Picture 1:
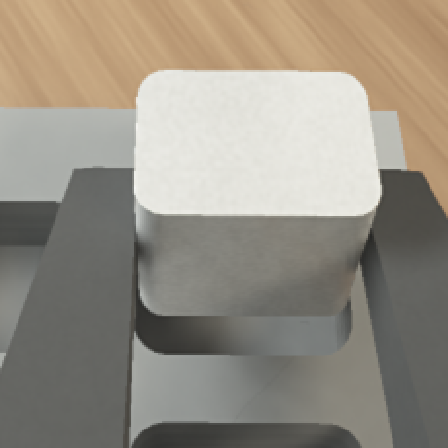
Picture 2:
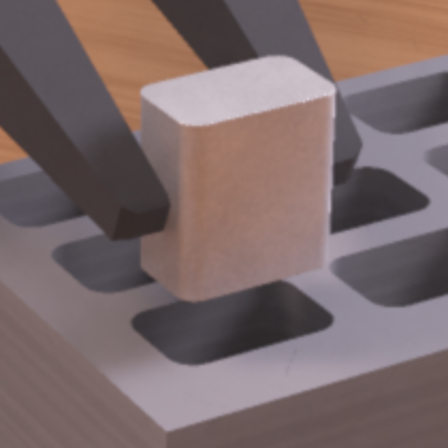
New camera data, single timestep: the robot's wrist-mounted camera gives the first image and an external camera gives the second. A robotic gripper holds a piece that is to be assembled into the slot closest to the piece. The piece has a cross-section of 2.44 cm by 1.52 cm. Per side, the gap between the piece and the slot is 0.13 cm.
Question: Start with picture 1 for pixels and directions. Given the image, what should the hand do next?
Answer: It's lined up and straight, so guide it straight in.

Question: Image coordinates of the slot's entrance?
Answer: (240, 274)

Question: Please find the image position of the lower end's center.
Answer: (242, 246)

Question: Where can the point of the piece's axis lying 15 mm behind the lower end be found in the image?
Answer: (249, 189)

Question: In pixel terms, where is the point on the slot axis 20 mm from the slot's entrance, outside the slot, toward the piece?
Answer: (249, 205)

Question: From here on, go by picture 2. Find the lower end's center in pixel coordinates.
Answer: (233, 262)

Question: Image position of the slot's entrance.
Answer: (232, 320)

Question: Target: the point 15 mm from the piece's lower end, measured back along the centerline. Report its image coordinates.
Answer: (236, 166)

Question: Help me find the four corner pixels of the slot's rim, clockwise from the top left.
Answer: (119, 317), (279, 273), (345, 324), (181, 371)

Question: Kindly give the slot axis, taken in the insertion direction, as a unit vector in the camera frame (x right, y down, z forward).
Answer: [0.03, 0.85, 0.52]

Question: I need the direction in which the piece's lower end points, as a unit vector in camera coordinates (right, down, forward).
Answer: [0.03, 0.85, 0.52]

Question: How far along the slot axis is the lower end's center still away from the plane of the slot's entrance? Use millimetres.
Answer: 9.3 mm

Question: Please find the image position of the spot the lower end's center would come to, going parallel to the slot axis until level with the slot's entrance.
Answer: (232, 319)

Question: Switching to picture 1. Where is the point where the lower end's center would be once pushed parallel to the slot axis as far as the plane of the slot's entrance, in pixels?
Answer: (238, 276)
